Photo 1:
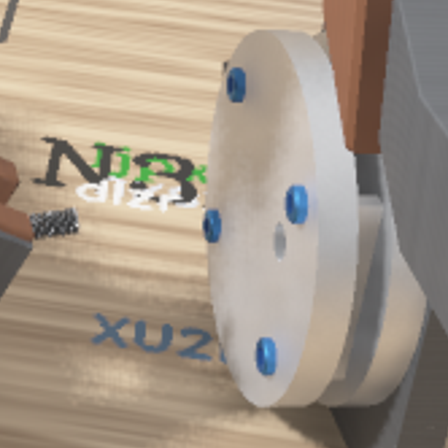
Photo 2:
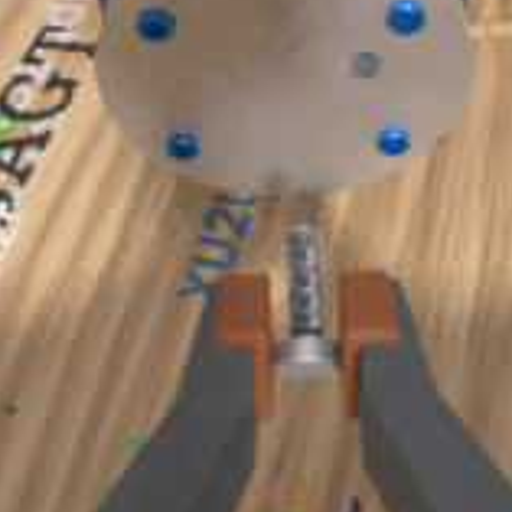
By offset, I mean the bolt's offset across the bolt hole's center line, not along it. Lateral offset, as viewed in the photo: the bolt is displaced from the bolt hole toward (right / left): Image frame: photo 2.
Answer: Left

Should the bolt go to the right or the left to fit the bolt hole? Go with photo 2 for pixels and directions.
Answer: It should go to the right.

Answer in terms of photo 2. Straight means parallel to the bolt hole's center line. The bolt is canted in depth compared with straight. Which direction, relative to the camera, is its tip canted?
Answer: Toward the camera

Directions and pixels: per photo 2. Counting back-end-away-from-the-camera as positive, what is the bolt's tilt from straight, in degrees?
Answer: 10.1 degrees

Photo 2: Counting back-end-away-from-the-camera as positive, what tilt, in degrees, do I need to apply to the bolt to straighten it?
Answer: -10.1 degrees

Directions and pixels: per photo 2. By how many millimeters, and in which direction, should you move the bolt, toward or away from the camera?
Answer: 2.7 mm toward the camera

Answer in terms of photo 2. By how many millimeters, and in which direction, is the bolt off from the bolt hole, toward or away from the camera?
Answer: 2.7 mm away from the camera
